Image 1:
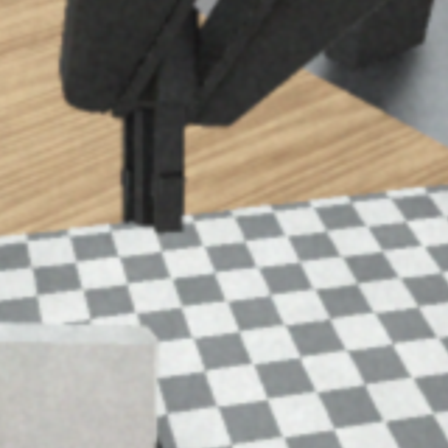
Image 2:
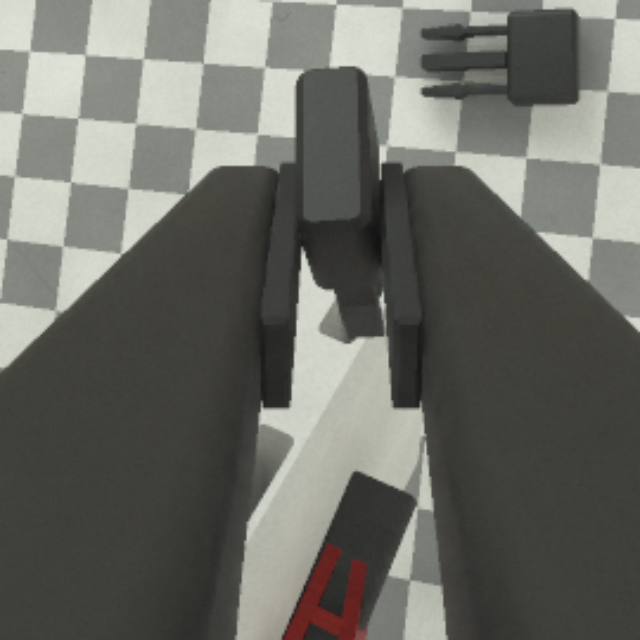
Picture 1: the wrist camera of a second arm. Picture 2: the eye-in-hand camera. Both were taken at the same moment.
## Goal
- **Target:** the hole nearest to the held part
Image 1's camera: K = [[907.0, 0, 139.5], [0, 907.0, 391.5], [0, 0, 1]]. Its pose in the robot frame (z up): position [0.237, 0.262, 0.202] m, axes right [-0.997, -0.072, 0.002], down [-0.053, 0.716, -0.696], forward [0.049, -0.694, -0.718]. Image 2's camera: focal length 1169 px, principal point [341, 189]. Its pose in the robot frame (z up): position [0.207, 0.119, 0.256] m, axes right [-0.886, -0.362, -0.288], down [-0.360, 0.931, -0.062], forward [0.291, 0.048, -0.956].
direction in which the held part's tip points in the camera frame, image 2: [0.12, 0.50, 0.86]
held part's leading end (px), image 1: [151, 226]
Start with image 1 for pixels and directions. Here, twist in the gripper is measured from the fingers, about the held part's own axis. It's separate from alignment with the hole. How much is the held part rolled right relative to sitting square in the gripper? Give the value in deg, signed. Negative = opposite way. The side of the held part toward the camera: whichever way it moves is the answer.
+1
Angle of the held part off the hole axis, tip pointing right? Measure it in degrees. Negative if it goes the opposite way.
+1
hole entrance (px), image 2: [360, 294]
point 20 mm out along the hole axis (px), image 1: [124, 213]
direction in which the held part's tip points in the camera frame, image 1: [0.00, 0.95, 0.31]
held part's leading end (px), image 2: [364, 284]
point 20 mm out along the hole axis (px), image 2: [361, 202]
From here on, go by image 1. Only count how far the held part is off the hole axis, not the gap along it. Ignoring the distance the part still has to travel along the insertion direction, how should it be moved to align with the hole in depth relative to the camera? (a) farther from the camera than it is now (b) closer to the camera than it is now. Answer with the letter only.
a
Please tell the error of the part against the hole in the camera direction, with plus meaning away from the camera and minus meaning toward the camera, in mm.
-9.9 mm
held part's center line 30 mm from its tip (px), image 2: [335, 162]
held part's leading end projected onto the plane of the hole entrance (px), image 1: [149, 325]
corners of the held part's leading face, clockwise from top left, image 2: [345, 234], [381, 232], [385, 336], [347, 338]
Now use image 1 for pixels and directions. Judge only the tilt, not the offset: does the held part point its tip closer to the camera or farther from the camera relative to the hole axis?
farther
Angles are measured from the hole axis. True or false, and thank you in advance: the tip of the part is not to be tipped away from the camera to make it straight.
True
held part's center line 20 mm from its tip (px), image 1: [152, 102]
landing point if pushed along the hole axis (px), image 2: [363, 358]
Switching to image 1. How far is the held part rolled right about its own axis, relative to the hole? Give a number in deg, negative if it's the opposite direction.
+26
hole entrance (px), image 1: [122, 325]
